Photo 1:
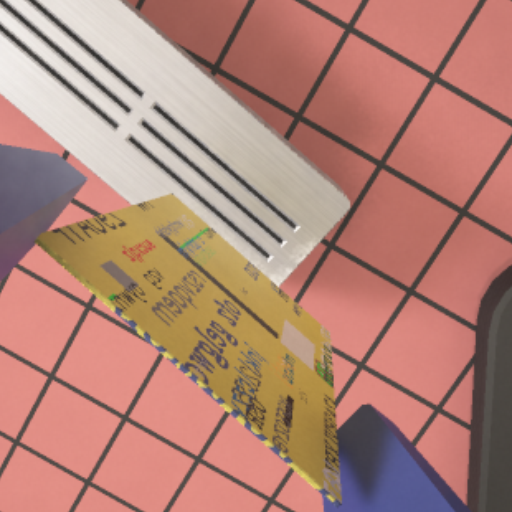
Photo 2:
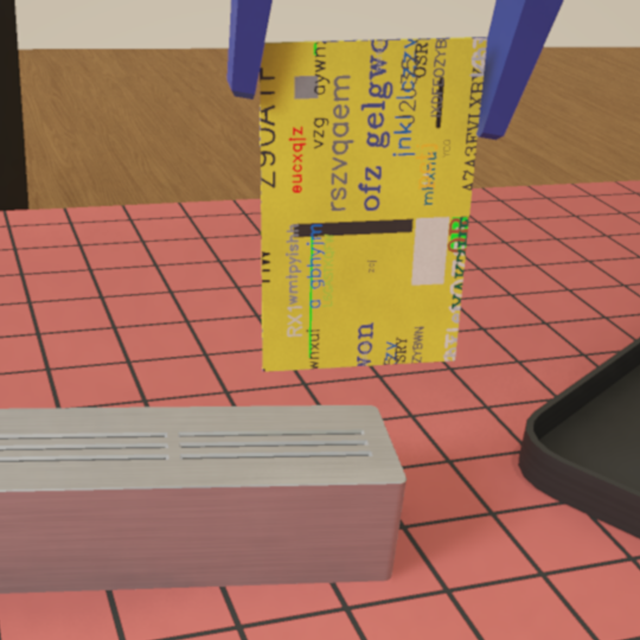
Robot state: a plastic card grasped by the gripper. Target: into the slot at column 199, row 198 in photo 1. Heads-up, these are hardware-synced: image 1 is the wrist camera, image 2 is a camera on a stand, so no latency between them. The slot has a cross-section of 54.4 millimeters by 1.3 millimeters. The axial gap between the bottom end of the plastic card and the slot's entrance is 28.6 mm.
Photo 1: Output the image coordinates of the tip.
(250, 264)
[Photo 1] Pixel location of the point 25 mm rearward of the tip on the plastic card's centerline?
(239, 283)
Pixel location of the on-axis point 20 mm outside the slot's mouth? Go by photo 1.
(189, 207)
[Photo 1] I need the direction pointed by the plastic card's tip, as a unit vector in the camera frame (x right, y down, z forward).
[0.14, -0.17, 0.98]
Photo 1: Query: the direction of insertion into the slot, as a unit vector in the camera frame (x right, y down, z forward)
[0.10, -0.22, 0.97]
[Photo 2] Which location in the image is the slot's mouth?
(277, 455)
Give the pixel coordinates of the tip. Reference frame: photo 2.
(359, 365)
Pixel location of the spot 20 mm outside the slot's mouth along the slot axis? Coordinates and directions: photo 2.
(281, 394)
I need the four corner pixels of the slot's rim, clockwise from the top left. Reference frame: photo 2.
(185, 455), (365, 452), (366, 454), (186, 457)
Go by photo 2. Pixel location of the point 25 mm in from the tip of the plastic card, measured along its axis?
(363, 282)
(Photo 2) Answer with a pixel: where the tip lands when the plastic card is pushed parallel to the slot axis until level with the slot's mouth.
(349, 452)
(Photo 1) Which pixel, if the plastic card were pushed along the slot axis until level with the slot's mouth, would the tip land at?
(255, 243)
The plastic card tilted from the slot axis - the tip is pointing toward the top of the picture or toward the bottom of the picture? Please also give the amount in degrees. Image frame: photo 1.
Down, 3°
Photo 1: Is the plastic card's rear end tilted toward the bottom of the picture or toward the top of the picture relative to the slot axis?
Up
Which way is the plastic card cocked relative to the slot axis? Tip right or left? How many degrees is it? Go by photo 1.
Right, 2°
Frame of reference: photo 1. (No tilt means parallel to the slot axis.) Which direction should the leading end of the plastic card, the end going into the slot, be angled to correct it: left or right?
left
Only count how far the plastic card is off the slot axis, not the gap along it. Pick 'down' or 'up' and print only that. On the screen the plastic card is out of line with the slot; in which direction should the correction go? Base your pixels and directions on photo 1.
up
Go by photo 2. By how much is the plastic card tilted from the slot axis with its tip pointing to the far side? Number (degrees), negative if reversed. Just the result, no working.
0
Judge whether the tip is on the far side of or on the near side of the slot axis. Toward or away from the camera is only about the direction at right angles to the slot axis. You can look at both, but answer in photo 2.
Far side
